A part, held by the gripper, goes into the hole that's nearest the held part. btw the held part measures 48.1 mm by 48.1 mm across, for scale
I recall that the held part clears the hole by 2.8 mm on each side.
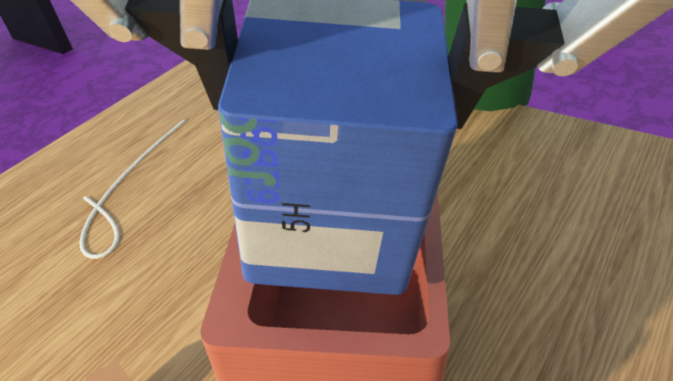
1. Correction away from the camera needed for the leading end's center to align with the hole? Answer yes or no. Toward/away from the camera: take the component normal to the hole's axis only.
No

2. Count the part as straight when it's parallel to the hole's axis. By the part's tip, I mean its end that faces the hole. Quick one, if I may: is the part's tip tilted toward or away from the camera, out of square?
Away

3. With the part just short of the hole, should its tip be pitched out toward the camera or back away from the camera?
Out toward the camera

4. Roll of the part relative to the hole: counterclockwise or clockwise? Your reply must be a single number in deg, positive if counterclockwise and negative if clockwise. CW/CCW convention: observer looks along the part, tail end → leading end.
2

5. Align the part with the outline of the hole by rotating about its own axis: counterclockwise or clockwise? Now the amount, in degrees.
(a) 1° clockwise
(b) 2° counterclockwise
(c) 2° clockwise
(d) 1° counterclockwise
c

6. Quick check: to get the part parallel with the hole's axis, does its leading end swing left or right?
Right

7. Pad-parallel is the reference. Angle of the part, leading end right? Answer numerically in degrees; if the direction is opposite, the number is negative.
0

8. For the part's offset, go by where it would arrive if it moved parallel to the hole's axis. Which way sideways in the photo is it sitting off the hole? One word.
left

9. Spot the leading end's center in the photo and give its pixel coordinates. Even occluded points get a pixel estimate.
(329, 223)

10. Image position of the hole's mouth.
(342, 259)

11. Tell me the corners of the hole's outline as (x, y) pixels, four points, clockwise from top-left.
(275, 201), (423, 206), (429, 335), (243, 325)

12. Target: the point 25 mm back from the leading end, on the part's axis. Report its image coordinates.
(333, 169)

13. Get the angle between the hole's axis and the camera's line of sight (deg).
41

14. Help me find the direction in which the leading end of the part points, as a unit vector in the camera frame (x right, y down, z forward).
[-0.05, 0.64, 0.76]

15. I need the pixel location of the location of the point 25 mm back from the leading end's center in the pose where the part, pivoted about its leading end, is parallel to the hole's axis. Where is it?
(325, 161)

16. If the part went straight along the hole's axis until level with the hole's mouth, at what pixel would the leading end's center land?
(331, 248)
